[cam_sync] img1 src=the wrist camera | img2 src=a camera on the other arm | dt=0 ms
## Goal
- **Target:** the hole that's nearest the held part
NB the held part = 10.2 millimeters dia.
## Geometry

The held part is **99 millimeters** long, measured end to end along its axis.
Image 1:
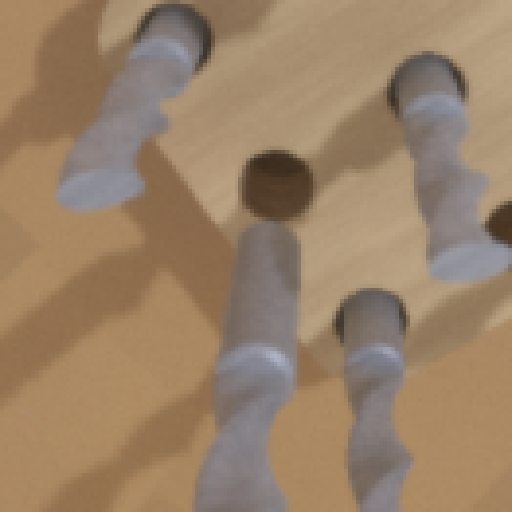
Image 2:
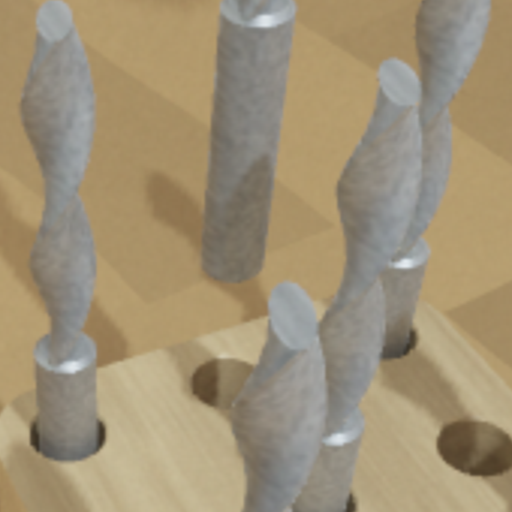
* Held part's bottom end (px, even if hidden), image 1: (269, 249)
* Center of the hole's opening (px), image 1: (276, 187)
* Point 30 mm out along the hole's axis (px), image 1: (268, 253)
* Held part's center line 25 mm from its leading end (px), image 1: (261, 318)
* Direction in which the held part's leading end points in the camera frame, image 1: [0.00, -0.39, 0.92]
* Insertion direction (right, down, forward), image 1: [0.00, -0.39, 0.92]
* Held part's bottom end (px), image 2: (231, 267)
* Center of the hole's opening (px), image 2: (228, 381)
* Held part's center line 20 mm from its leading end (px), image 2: (242, 159)
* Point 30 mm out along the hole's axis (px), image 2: (242, 242)
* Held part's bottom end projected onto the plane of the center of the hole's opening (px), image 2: (219, 380)
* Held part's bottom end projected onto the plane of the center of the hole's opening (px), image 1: (275, 195)
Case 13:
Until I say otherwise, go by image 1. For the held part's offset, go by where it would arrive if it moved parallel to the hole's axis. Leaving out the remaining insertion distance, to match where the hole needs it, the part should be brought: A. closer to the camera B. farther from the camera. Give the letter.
A
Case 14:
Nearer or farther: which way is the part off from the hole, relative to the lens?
Farther
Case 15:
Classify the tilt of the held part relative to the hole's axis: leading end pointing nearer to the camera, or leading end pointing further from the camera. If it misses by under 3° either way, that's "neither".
neither
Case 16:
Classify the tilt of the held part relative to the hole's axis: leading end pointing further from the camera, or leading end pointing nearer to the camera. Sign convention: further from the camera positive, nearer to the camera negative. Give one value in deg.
0.1
